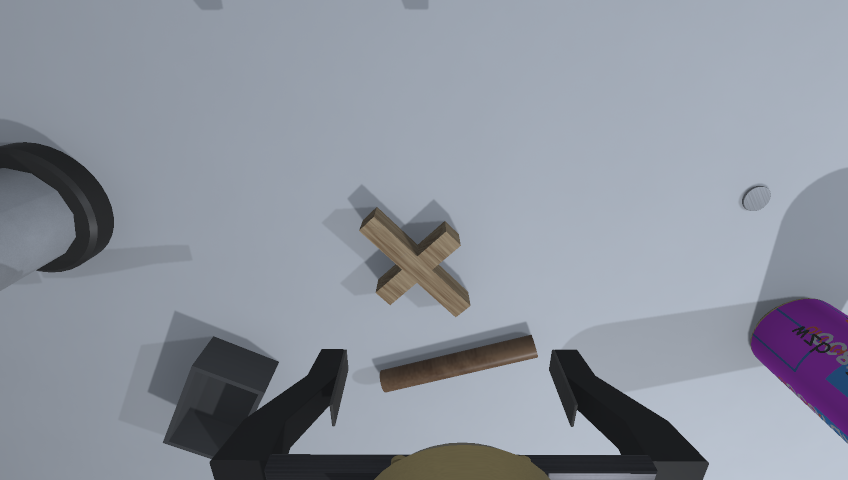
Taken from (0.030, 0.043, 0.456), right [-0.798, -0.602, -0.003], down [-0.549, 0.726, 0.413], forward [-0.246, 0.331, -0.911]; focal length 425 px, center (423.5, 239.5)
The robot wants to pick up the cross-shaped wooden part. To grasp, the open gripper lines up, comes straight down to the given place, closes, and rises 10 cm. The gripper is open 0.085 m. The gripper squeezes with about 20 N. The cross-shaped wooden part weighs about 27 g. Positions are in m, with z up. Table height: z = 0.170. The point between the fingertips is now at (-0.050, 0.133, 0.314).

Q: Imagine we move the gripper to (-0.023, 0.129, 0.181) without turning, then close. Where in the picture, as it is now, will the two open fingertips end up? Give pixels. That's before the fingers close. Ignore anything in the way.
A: (349, 208) and (473, 208)

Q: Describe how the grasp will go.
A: A finger catches its edge, and pushes it aside.
